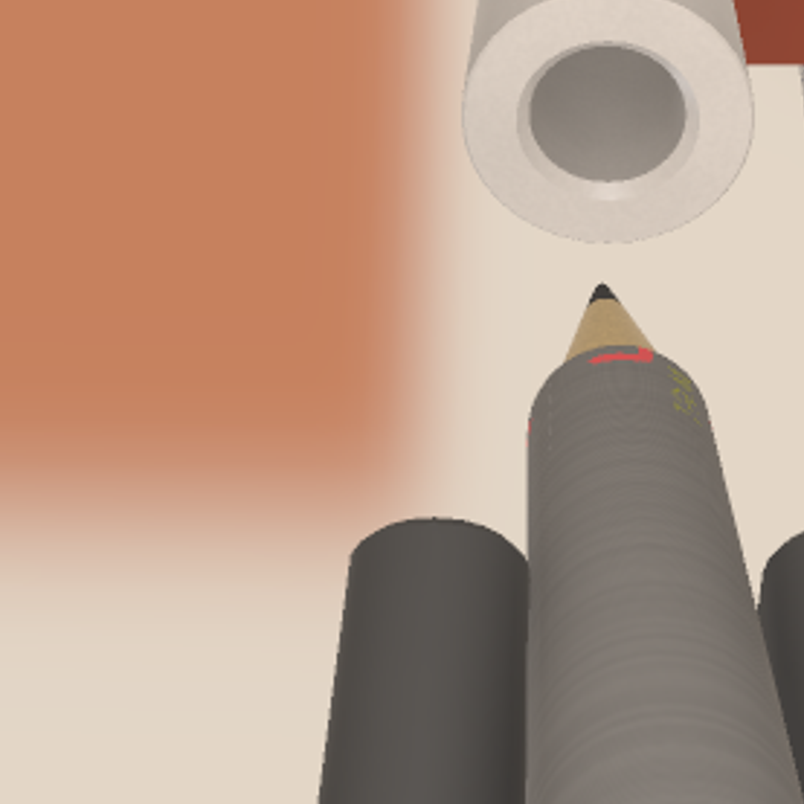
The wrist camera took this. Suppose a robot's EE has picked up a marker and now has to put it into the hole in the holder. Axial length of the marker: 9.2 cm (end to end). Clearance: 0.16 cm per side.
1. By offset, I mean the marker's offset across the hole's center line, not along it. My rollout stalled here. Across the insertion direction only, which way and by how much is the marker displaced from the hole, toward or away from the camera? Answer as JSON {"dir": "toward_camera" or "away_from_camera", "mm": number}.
{"dir": "away_from_camera", "mm": 4.8}
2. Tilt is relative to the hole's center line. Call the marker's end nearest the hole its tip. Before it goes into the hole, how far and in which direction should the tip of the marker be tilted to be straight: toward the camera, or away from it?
15° toward the camera
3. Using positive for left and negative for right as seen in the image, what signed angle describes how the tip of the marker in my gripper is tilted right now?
3°
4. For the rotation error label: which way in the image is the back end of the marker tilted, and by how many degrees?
Right, 3°
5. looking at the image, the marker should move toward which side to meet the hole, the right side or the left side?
the right side
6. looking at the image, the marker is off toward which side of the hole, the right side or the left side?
the left side
